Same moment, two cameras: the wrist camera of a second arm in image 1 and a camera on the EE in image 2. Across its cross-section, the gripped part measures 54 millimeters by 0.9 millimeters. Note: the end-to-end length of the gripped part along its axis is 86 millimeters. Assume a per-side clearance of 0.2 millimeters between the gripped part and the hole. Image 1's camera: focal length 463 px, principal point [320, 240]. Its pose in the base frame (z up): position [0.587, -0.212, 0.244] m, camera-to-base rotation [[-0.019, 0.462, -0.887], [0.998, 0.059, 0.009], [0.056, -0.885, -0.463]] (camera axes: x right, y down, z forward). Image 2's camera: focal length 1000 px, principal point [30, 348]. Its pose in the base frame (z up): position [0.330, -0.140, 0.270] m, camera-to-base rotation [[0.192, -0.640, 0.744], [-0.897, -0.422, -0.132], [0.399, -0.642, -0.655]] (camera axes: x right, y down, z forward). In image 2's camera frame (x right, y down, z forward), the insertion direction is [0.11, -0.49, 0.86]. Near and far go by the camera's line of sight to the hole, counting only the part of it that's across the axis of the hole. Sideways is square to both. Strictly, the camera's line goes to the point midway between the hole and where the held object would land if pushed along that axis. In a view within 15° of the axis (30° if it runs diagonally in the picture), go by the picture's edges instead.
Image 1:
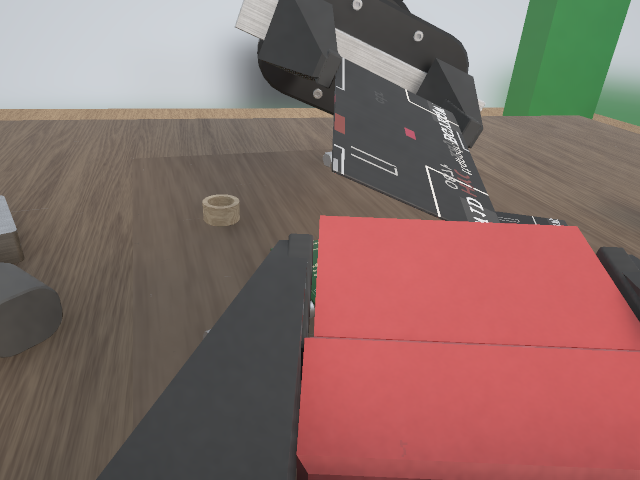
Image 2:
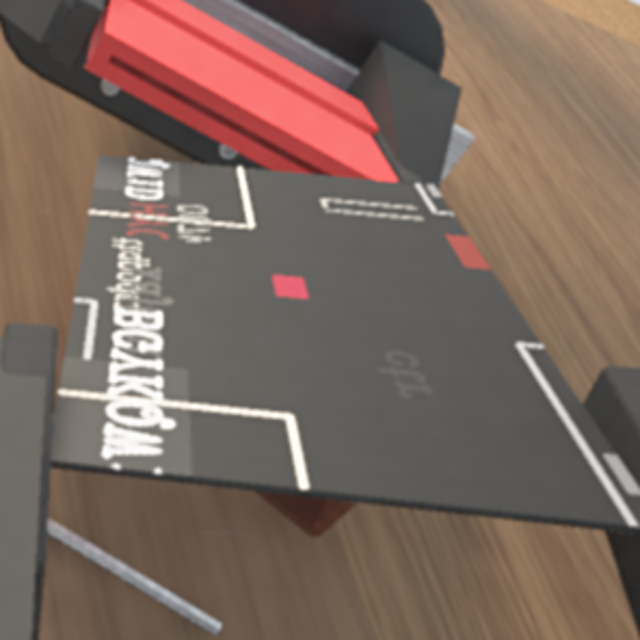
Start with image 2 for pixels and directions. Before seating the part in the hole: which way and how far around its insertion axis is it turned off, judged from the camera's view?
counterclockwise 24°

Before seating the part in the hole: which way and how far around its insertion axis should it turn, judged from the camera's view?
clockwise 24°

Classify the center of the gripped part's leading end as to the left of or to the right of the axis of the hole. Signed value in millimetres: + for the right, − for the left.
0.7

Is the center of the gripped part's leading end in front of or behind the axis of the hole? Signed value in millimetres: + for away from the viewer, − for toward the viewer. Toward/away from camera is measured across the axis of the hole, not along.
3.3

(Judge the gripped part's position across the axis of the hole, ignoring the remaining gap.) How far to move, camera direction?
3.3 mm toward the camera.

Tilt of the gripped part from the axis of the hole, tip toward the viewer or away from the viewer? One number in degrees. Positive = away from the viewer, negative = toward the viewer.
0

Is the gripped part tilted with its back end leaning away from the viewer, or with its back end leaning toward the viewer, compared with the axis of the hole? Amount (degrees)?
0 deg

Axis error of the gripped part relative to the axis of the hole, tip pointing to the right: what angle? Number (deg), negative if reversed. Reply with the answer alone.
0

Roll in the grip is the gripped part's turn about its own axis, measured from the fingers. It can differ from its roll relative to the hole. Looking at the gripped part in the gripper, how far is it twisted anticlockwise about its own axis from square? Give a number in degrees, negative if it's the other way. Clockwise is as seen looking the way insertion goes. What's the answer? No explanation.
0
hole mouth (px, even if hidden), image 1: [445, 232]
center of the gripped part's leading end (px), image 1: [425, 211]
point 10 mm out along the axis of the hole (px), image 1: [438, 208]
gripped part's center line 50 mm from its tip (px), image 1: [405, 125]
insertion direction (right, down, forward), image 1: [-0.03, 0.64, -0.77]
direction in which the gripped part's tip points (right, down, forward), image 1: [-0.04, 0.64, -0.77]
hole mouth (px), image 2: [249, 134]
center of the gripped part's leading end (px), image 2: [263, 172]
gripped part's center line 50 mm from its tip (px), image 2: [300, 312]
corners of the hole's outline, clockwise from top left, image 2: [116, 57], [380, 202], [375, 208], [112, 64]
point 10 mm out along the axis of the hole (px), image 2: [254, 153]
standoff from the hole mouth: 10.7 mm
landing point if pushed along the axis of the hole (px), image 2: [257, 150]
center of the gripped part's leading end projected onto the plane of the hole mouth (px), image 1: [432, 237]
